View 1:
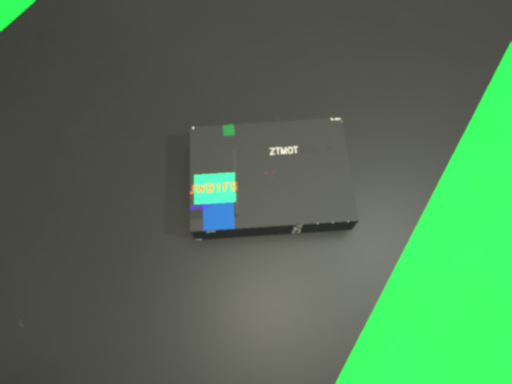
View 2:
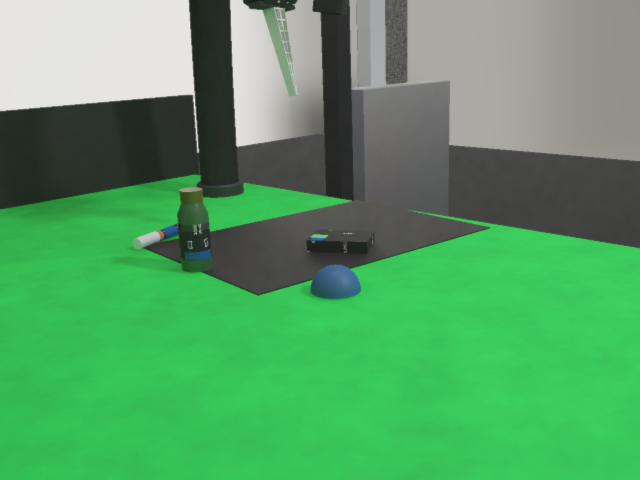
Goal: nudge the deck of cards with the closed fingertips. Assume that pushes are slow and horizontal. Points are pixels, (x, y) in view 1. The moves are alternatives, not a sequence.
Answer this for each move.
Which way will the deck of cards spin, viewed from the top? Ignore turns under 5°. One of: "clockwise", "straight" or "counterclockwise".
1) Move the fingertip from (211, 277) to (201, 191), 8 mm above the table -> clockwise
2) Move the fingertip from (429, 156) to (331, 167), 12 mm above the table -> straight
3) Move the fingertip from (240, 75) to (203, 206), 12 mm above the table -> counterclockwise
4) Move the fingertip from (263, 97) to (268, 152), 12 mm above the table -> straight
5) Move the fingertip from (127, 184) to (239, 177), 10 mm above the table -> straight
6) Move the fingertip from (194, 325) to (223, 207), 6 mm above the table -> clockwise
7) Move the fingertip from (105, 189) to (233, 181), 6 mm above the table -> straight
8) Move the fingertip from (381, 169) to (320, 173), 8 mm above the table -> straight
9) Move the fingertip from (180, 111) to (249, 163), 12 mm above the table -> counterclockwise
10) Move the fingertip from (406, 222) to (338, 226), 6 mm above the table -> clockwise
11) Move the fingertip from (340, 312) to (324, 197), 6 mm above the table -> counterclockwise
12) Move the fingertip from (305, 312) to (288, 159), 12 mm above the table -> counterclockwise
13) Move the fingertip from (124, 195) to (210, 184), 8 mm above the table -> straight
